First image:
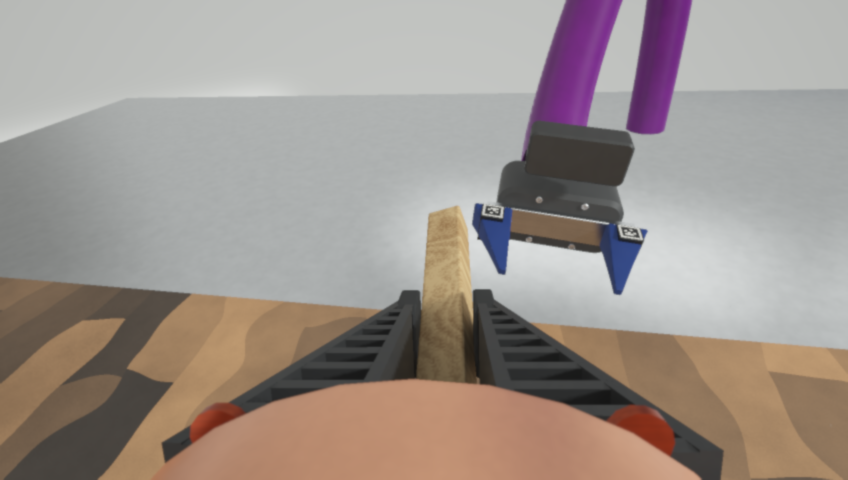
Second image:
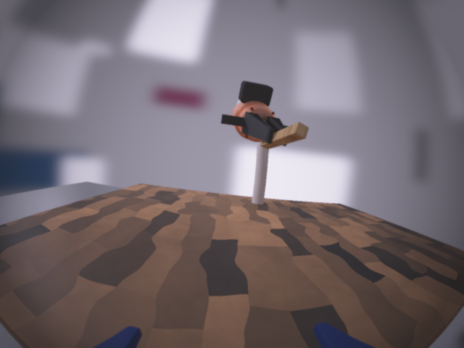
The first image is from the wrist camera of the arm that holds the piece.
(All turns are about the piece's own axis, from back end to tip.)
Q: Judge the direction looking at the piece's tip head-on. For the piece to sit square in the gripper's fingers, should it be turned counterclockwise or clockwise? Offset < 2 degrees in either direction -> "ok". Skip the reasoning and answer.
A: Counterclockwise
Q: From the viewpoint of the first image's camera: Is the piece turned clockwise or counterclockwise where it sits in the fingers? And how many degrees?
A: Counterclockwise, 16 degrees
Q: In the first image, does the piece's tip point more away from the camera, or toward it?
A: Away
